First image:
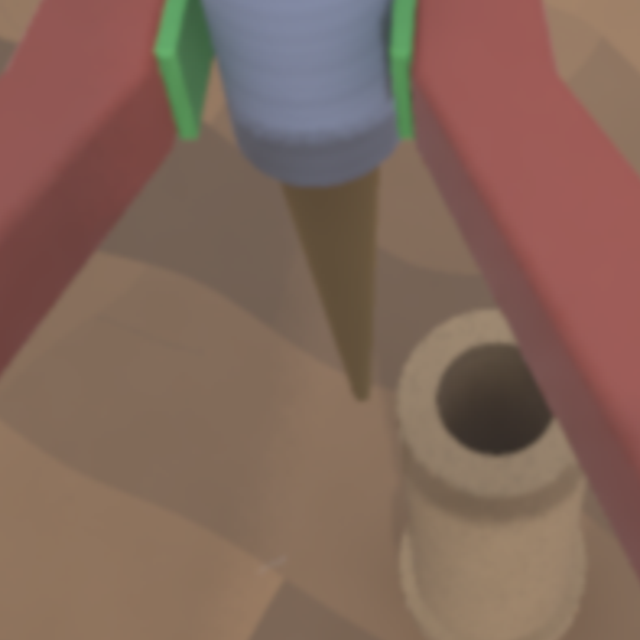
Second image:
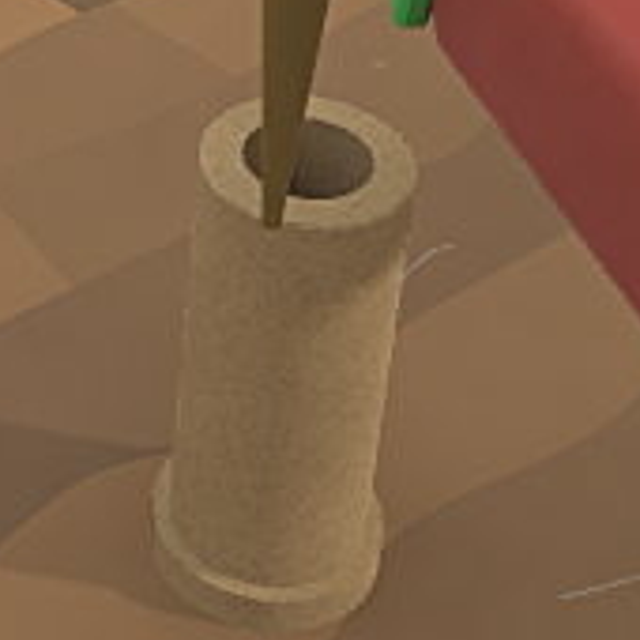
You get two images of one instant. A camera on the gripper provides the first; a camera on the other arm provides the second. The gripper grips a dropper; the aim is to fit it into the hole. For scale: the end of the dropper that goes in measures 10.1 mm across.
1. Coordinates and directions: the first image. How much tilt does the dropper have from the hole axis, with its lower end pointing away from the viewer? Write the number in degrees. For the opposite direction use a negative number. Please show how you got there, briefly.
Lower end at [362, 393]
50 mm back along its center line: [322, 127]
If it were straight, that would be at [322, 127]
The difference has a component of 0.0 px toward the viewer
At about 9.53 px/mm, that's 0.0 / 9.53 = 0.0 mm
Its top leans asin(0.0 / 50) = 0° that way
Answer: 0
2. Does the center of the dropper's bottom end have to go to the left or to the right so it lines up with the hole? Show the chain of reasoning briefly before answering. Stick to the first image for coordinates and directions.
Lower end at [362, 393], hole at [496, 397]
Gap along the axis ≈ 2.6 mm
Pushed straight in, it lands at [363, 403]
Its miss has a component of 133.2 px to the left
Scale that way ≈ 8.74 px/mm
Offset = 133.2 / 8.74 = 15.2 mm
Answer: Right
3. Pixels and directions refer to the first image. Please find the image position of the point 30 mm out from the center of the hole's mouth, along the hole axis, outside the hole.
[499, 260]
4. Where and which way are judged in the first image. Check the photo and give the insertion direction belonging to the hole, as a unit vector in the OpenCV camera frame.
[-0.01, 0.66, 0.75]
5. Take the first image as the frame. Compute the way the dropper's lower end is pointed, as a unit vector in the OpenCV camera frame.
[-0.01, 0.66, 0.75]
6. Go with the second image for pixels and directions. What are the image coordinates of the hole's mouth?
[308, 157]
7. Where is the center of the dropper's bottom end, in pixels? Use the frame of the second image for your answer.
[271, 223]
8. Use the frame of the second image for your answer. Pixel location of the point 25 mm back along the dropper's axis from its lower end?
[293, 18]
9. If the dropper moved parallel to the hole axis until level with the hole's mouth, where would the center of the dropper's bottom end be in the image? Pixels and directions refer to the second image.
[269, 243]
